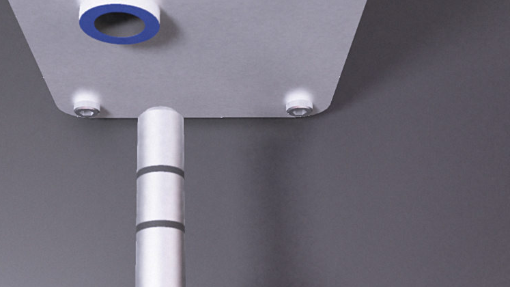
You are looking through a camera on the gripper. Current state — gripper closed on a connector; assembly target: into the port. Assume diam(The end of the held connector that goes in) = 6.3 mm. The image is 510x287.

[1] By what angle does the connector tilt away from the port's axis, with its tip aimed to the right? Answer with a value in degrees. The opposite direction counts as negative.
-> -1
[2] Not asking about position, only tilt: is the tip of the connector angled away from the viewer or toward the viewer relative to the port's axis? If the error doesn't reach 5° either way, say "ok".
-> ok
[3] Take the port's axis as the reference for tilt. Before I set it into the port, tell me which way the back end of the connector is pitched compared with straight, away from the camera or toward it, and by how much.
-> Toward the camera by 3°
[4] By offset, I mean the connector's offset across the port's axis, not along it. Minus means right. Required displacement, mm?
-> 6.1 mm
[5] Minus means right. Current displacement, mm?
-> -6.1 mm
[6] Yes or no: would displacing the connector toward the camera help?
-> Yes
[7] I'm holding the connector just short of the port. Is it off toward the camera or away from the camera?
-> It's off away from the camera.
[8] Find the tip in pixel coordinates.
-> (160,113)
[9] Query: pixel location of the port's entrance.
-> (119,24)
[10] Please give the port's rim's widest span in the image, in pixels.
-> 51 px
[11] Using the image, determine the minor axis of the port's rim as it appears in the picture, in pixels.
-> 26 px
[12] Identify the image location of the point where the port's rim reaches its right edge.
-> (145,25)
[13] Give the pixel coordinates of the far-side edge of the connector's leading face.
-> (160,120)
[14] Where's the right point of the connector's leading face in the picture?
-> (176,113)
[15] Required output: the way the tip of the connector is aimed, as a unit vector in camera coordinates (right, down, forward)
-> [-0.02, -0.92, 0.40]
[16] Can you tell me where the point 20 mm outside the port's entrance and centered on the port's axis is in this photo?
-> (113,159)
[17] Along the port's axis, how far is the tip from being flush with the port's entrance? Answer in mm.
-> 11.8 mm
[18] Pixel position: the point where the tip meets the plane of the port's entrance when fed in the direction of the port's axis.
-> (162,38)
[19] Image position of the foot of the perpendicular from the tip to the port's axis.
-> (116,101)
